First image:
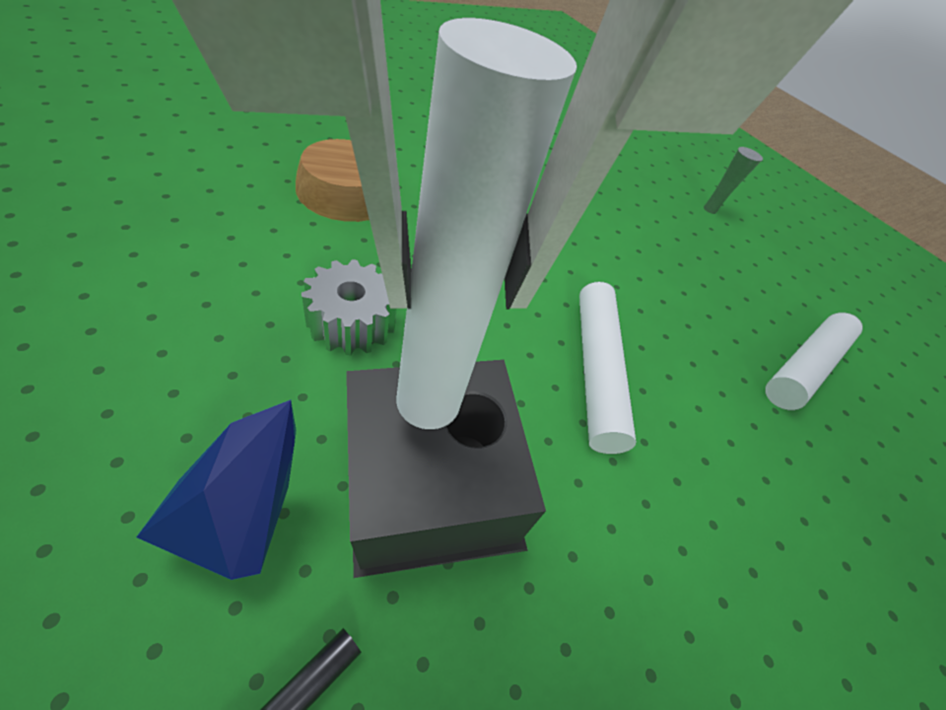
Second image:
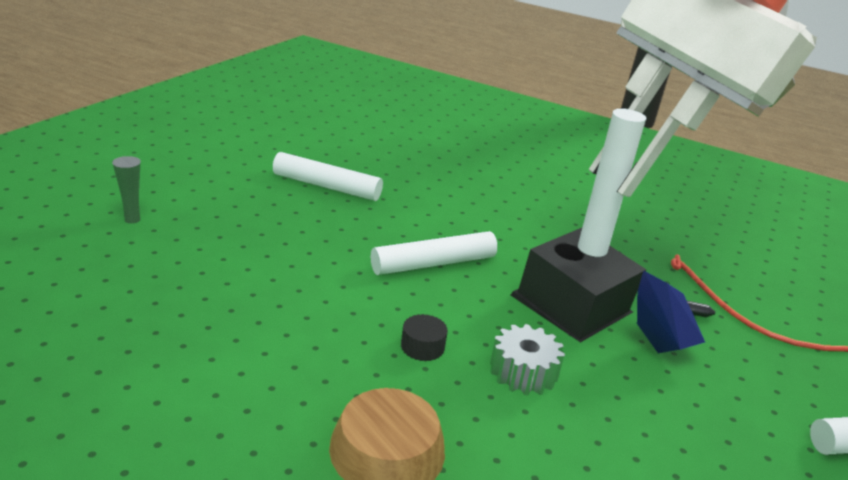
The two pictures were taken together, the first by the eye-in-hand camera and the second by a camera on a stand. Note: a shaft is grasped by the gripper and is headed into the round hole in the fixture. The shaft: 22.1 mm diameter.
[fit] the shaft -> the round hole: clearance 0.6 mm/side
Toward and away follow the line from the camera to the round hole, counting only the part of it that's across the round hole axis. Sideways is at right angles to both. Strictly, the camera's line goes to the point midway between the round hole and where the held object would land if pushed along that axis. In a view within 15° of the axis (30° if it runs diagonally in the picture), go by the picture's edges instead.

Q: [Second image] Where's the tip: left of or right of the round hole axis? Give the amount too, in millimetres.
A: right, 15.8 mm

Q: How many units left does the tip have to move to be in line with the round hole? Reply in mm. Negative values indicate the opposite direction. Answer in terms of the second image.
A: 15.8

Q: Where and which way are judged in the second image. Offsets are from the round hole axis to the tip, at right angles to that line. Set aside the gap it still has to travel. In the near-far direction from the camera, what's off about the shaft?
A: It's too near the camera.

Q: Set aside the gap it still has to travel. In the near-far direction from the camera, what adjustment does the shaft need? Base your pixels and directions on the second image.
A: Move it farther from the camera.

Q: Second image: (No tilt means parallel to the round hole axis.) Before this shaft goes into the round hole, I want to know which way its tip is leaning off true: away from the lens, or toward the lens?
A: Toward the lens

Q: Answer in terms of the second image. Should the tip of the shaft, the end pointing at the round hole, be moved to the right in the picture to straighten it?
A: No

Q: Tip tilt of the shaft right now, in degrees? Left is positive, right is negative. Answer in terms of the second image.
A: -3°
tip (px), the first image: x=428, y=400
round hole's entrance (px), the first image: x=475, y=418
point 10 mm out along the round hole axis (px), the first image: x=479, y=405
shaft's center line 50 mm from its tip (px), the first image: x=451, y=300
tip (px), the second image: x=592, y=248
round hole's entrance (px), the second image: x=569, y=251
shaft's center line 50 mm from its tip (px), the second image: x=608, y=189
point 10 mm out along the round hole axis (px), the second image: x=572, y=240
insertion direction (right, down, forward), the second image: [-0.16, 0.82, 0.55]
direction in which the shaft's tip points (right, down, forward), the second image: [-0.12, 0.85, 0.51]
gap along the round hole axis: 14.8 mm
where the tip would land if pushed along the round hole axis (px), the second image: x=587, y=264
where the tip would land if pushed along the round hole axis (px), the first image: x=426, y=421
